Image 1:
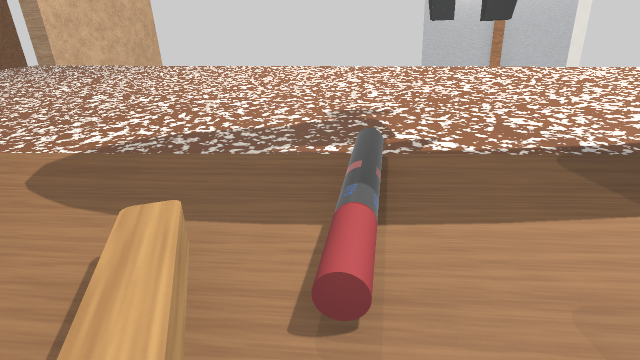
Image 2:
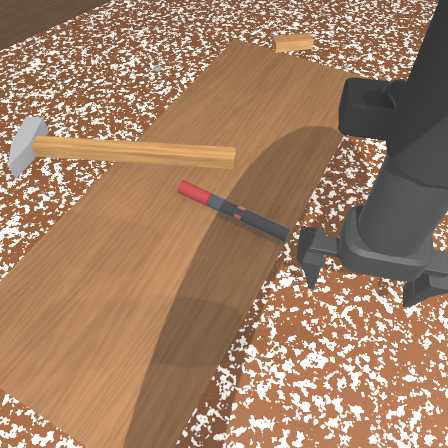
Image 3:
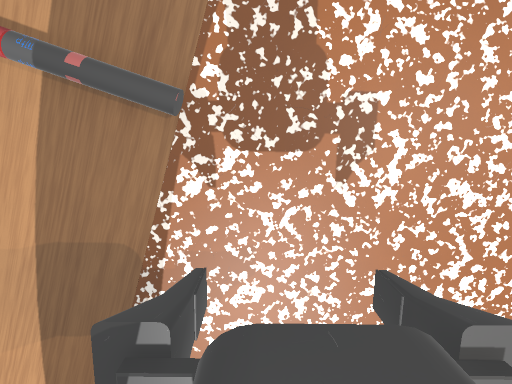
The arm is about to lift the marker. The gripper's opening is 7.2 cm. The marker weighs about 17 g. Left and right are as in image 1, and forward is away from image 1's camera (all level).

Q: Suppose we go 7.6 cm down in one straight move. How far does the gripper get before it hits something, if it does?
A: About 7.0 cm
